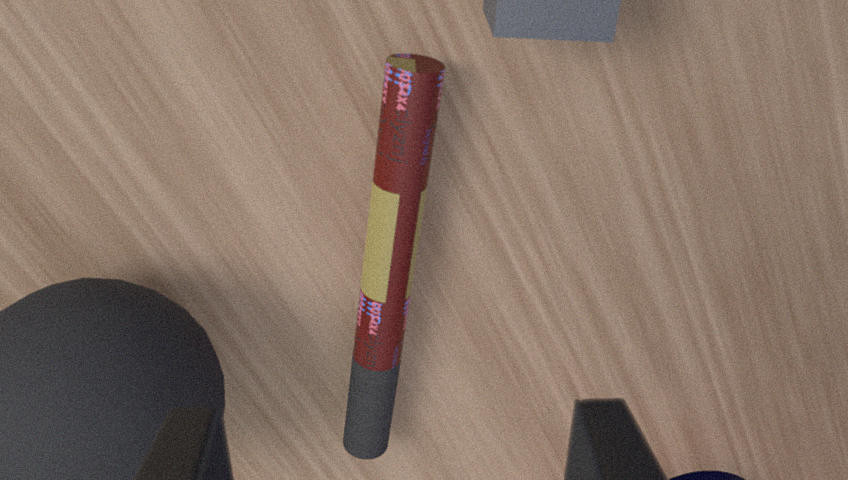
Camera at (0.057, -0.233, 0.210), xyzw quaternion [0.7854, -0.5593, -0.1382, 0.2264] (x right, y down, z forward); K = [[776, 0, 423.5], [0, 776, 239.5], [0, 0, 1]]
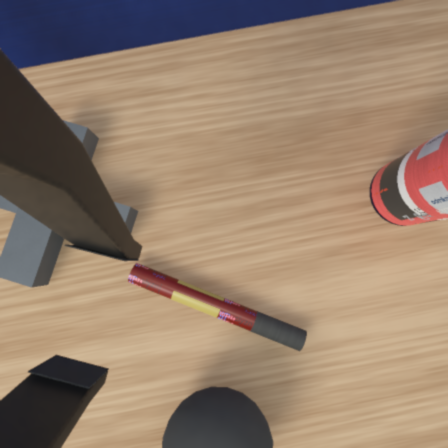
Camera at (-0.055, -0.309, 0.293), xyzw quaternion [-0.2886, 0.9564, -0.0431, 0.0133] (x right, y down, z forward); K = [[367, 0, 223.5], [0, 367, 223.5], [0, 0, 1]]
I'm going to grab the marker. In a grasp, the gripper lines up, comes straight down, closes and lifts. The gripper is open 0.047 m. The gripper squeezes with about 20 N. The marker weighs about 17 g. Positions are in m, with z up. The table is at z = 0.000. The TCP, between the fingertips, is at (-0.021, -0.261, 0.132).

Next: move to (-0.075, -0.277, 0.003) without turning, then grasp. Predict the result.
It's held firmly, and lifts cleanly.
